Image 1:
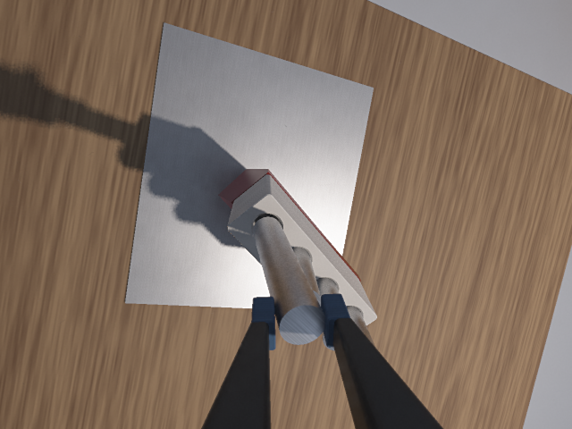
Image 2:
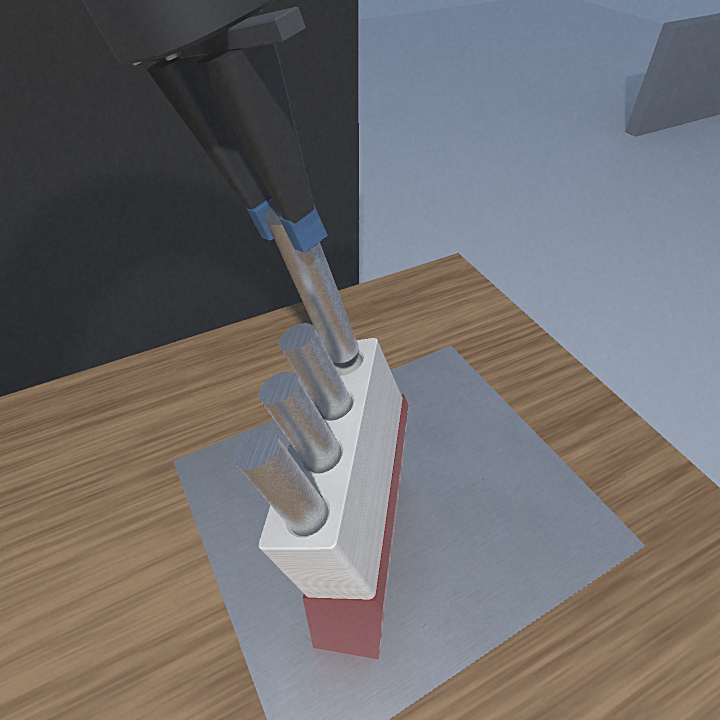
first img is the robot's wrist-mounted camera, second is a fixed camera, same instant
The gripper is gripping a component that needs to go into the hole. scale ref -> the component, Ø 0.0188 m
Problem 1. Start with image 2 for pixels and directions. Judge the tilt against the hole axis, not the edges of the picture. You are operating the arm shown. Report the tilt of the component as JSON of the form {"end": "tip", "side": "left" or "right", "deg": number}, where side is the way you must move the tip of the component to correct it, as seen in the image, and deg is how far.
{"end": "tip", "side": "right", "deg": 3}

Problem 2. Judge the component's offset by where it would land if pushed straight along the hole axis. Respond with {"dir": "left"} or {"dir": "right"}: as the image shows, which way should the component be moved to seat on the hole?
{"dir": "left"}

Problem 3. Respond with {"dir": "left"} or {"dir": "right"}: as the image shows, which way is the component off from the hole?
{"dir": "right"}

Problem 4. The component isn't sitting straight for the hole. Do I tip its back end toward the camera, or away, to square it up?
Away
